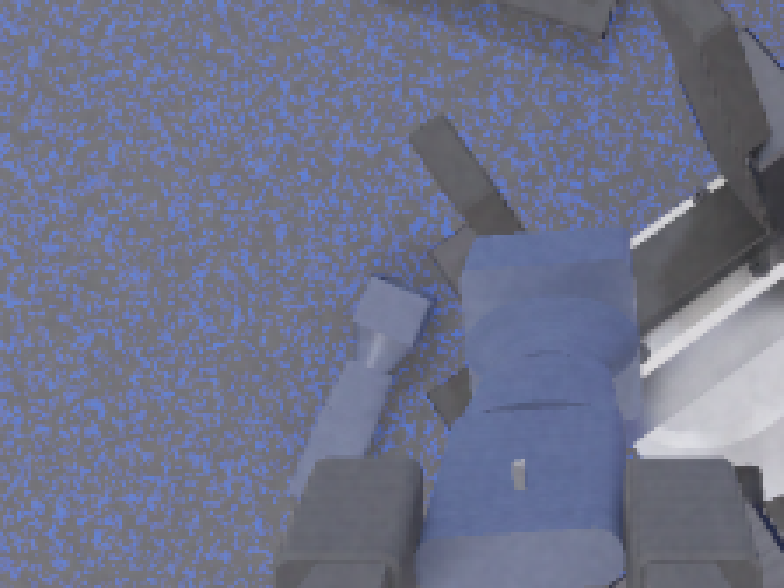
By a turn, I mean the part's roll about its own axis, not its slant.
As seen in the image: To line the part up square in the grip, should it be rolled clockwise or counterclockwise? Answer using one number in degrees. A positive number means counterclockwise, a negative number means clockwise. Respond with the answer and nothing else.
-5
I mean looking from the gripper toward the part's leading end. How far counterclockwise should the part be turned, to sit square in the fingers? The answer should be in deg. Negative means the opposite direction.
-5
